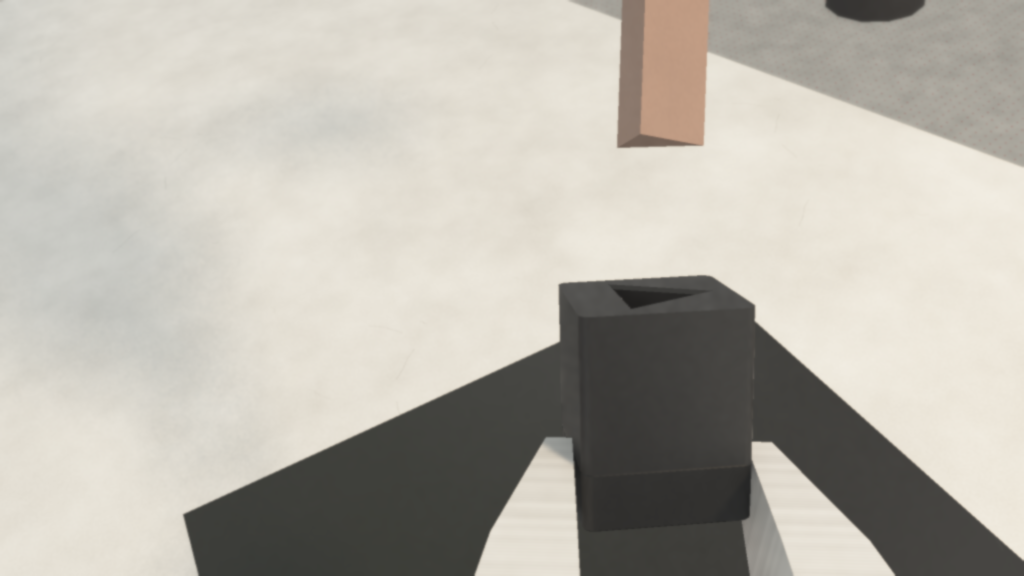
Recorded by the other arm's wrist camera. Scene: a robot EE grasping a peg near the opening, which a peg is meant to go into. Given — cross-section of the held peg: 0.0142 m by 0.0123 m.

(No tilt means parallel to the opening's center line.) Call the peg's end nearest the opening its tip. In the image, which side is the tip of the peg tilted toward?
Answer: Left
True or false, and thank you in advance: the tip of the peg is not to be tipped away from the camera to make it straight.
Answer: False
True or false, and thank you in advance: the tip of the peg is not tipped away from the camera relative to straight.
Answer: True
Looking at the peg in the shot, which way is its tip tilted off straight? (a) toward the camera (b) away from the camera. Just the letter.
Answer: a
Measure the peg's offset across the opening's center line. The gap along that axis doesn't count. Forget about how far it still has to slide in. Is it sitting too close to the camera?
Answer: No
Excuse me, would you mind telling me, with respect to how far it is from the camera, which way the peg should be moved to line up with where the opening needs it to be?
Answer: Nearer the camera
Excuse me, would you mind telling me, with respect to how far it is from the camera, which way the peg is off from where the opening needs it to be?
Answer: Too far from the camera
